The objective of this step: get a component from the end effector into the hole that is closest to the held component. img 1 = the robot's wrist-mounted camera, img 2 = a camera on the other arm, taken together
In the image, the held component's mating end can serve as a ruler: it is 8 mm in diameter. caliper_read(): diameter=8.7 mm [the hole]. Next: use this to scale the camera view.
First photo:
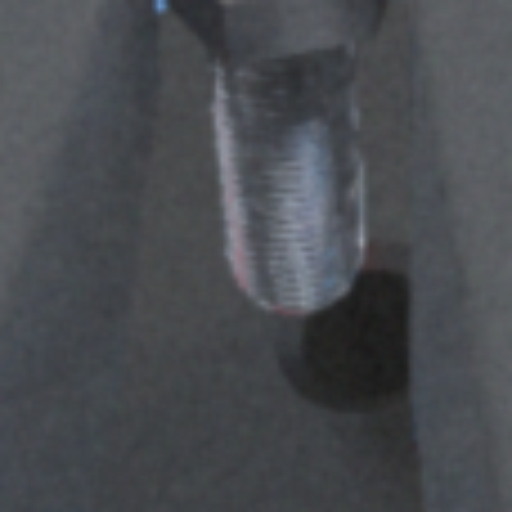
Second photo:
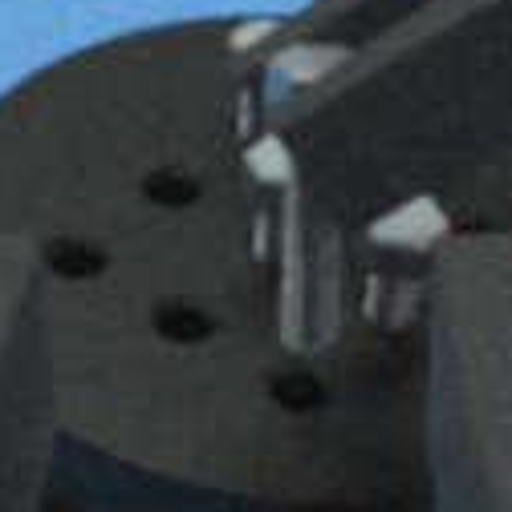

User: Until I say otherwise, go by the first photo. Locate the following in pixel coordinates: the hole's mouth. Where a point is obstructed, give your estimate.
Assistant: (362, 325)
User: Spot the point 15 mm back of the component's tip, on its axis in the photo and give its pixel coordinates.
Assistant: (288, 139)
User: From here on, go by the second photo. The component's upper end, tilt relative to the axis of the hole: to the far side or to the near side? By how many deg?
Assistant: 14° to the far side
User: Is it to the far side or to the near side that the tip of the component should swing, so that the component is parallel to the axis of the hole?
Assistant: Far side
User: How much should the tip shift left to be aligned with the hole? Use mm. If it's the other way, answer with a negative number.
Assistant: 0
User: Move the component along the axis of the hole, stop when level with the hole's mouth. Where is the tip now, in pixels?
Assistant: (302, 391)
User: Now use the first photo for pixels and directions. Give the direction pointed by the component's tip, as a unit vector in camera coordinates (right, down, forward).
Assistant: [0.00, 0.55, 0.83]
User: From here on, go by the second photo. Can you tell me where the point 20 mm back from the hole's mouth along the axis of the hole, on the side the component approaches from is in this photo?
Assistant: (312, 286)
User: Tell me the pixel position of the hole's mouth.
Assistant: (300, 385)
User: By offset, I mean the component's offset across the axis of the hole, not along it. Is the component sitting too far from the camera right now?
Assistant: No
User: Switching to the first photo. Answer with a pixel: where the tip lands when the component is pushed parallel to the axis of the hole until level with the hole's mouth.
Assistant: (343, 327)
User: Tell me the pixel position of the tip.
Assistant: (295, 254)
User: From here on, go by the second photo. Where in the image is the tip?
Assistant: (308, 339)
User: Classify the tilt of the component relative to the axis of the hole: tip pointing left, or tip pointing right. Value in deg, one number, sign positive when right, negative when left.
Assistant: 4
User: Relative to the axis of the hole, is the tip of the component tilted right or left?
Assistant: Right
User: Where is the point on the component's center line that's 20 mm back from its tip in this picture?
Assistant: (313, 215)
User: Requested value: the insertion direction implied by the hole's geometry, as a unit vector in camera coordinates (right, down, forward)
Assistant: [-0.09, 0.76, 0.64]
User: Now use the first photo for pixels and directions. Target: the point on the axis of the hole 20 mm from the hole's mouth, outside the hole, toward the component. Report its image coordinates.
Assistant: (271, 183)
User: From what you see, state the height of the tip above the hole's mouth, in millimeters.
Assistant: 11
